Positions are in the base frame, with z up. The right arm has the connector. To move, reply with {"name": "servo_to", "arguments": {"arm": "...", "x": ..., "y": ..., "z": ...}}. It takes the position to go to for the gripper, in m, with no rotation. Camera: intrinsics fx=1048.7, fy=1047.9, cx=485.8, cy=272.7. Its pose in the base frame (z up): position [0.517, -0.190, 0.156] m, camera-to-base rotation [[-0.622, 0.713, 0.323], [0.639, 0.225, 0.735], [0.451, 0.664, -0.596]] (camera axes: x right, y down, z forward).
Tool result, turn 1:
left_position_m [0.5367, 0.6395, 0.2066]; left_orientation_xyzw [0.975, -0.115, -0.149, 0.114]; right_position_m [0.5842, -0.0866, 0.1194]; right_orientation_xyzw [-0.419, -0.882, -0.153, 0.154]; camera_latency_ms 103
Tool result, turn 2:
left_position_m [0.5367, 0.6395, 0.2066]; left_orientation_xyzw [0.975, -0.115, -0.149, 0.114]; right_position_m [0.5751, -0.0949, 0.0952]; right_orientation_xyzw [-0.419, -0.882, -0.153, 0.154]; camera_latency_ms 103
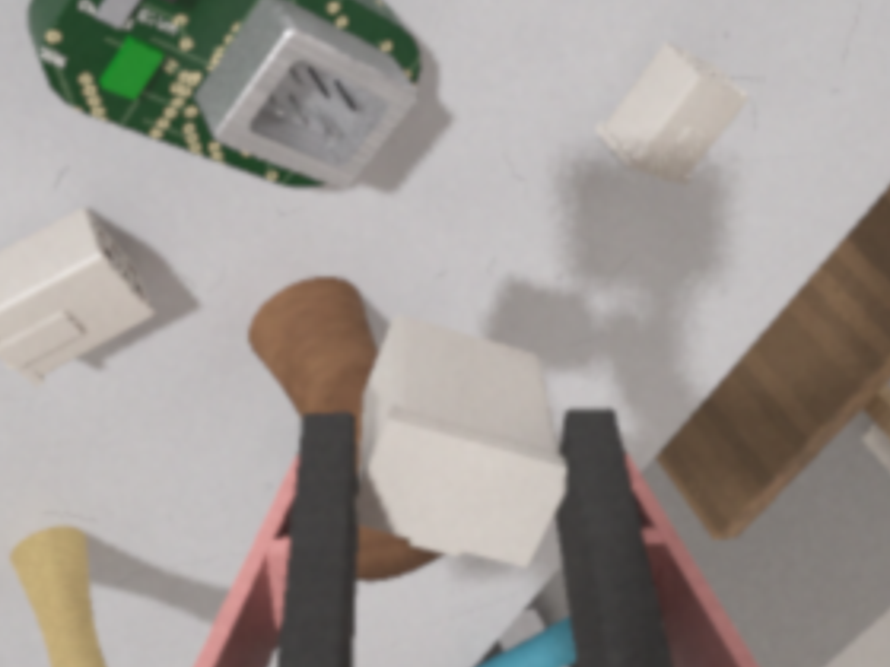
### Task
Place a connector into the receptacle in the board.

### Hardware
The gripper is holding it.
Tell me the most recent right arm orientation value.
[-0.419, -0.882, -0.153, 0.154]
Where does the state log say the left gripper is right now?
[0.5367, 0.6395, 0.2066]
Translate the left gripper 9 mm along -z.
{"name": "servo_to", "arguments": {"arm": "left", "x": 0.5367, "y": 0.6395, "z": 0.1976}}
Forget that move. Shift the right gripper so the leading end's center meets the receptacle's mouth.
{"name": "servo_to", "arguments": {"arm": "right", "x": 0.5708, "y": -0.0949, "z": 0.0386}}
